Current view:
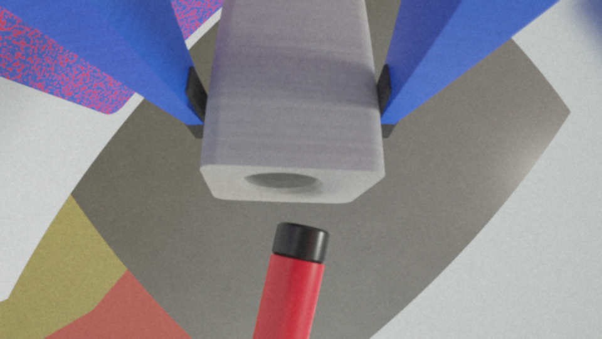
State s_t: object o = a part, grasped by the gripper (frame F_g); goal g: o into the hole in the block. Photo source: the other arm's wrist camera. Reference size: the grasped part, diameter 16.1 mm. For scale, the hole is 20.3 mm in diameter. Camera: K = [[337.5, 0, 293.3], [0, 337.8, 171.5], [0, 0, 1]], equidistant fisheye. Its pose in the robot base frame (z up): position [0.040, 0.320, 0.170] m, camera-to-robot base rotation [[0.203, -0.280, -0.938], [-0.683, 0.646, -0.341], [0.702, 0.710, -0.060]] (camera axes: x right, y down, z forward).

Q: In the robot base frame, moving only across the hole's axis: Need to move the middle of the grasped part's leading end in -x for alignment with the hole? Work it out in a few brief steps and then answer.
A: Move right ≈ -7.0 mm, along [0.20, -0.68, 0.71]
Move away from the camera ≈ -10.0 mm, along [-0.98, -0.14, 0.14]
x: -7.0 × 0.2 + -10.0 × -0.98 = 8.4 mm
Answer: No
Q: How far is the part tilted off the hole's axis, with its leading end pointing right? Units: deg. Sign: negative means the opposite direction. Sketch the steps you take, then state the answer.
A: Leading end at (304, 227)
30 mm back along its center line: (283, 324)
If it were straight, that would be at (303, 327)
The difference has a component of 20.6 px left
At about 3.43 px/mm, that's 20.6 / 3.43 = 6.0 mm
Its back end leans asin(6.0 / 30) = 12° that way, so its leading end points right
Answer: 12
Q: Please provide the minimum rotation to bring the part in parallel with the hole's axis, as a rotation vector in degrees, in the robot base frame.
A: [11, 3, -3]
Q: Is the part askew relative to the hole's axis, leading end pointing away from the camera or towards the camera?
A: Towards
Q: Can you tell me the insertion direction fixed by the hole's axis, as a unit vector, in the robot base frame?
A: [0.00, -0.72, -0.69]
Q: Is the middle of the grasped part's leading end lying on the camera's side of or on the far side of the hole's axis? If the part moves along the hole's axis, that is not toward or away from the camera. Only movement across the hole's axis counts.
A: Far side
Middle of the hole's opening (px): (280, 184)
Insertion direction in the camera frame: [0.01, -0.96, 0.29]
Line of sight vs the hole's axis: 75°
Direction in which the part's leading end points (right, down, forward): [0.21, -0.95, 0.24]
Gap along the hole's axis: 10.4 mm
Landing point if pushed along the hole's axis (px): (304, 193)
